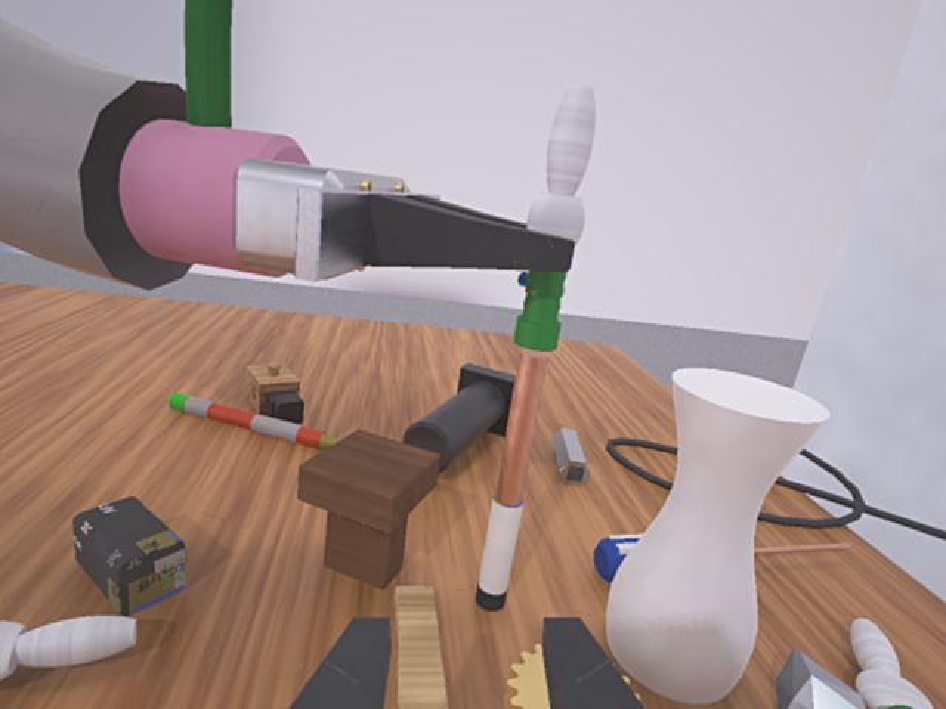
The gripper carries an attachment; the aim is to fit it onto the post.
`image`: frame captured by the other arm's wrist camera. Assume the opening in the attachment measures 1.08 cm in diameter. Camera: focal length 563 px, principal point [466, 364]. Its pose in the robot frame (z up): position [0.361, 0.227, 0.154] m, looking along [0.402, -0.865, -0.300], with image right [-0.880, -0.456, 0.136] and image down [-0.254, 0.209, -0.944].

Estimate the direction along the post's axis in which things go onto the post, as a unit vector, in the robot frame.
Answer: [0.00, 0.00, -1.00]
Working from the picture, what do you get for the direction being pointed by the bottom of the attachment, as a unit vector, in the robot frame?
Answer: [0.00, 0.00, -1.00]
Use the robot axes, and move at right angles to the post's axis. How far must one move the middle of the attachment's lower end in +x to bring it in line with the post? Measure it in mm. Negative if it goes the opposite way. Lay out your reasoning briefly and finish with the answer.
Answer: Move right ≈ 0.5 mm, along [-0.95, -0.31, 0.00]
Move away from the camera ≈ 10.5 mm, along [0.31, -0.95, 0.00]
x: 0.5 × -0.95 + 10.5 × 0.31 = 2.8 mm
=> 2.8
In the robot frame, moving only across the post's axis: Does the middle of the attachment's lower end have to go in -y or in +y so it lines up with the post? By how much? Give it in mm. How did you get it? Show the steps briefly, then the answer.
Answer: Move right ≈ 0.5 mm, along [-0.95, -0.31, 0.00]
Move away from the camera ≈ 10.5 mm, along [0.31, -0.95, 0.00]
y: 0.5 × -0.31 + 10.5 × -0.95 = -10.1 mm
=> 10.1 mm -y
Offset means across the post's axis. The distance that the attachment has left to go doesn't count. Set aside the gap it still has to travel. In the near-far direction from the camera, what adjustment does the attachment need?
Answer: Move it farther from the camera.
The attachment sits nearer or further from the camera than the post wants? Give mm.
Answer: Nearer, 10.5 mm.
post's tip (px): [534, 353]
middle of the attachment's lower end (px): [534, 344]
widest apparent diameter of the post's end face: 29 px
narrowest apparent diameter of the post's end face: 8 px
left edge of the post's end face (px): [520, 351]
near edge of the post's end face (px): [534, 357]
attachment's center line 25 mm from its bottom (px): [547, 271]
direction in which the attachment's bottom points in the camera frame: [-0.13, 0.94, 0.30]
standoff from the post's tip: 5.9 mm
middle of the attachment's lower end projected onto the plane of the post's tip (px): [531, 361]
